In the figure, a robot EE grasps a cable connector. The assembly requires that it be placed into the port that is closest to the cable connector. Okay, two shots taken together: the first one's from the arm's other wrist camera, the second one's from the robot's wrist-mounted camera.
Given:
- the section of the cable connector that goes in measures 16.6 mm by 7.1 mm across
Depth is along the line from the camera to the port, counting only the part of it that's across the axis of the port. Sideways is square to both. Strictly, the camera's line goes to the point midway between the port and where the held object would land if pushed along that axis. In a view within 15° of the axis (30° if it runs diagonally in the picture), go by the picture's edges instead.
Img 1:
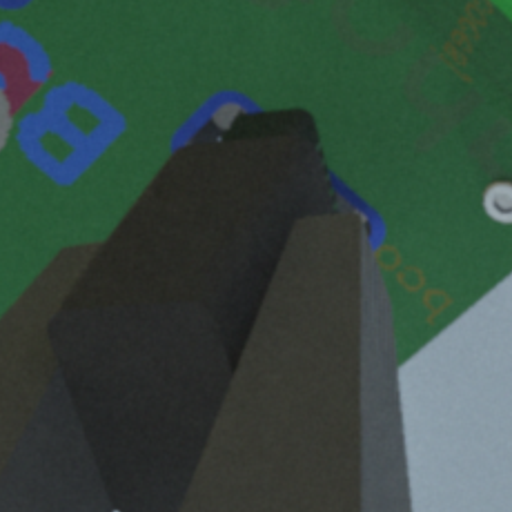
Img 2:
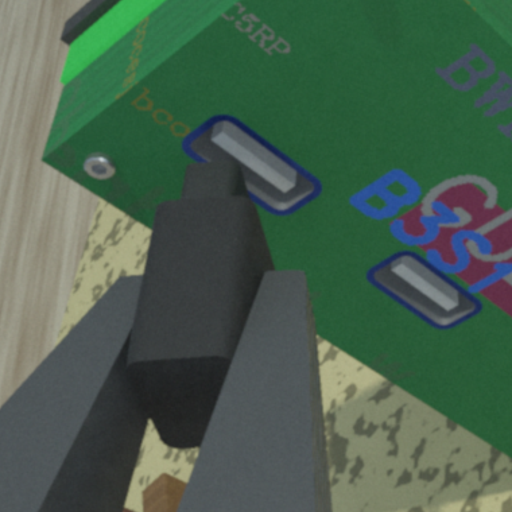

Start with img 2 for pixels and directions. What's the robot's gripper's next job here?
Roll the cable connector 36° anticlockwise, as seen from its tail end. Shift the cable connector 3 mm to the right and 3 mm toward the viewer. Then slide it straight in.
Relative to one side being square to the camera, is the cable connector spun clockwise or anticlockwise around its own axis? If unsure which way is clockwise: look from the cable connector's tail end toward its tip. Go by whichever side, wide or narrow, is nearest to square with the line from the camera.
Anticlockwise
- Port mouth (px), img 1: (278, 189)
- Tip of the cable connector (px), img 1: (296, 197)
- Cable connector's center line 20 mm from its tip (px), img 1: (220, 320)
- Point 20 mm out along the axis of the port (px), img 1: (204, 306)
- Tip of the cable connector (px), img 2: (226, 205)
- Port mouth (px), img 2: (253, 167)
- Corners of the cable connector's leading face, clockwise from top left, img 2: (183, 162), (238, 158), (265, 244), (214, 248)
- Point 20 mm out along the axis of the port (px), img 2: (239, 276)
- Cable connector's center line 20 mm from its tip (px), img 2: (209, 319)
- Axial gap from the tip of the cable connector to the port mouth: 5 mm
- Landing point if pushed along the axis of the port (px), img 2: (230, 177)
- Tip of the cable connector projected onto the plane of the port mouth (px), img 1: (313, 168)
